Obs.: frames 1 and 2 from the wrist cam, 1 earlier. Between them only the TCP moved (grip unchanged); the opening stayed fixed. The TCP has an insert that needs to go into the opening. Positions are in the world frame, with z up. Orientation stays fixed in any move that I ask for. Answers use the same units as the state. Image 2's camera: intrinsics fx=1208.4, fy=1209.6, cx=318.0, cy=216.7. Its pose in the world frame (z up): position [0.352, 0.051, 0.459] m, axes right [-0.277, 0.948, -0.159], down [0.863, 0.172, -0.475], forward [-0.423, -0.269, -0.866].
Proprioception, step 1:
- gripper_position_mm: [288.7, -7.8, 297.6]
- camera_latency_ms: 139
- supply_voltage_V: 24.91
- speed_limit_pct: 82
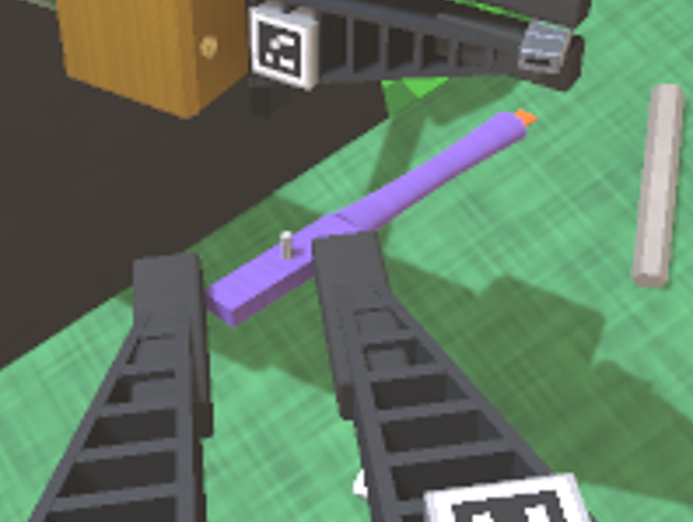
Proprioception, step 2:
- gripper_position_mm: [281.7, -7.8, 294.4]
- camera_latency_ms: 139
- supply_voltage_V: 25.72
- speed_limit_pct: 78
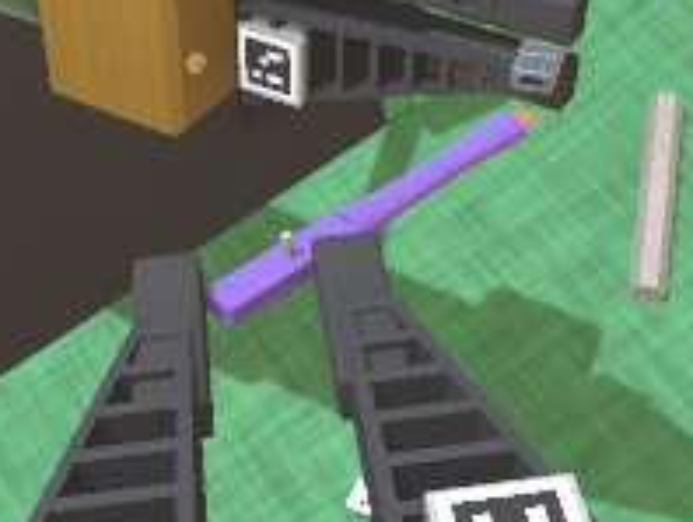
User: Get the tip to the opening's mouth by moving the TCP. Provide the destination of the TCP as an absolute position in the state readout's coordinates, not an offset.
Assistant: [270.8, -9.5, 289.1]
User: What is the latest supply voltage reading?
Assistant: 25.72 V
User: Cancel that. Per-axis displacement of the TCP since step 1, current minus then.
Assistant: [-7.0, 0.0, -3.2]
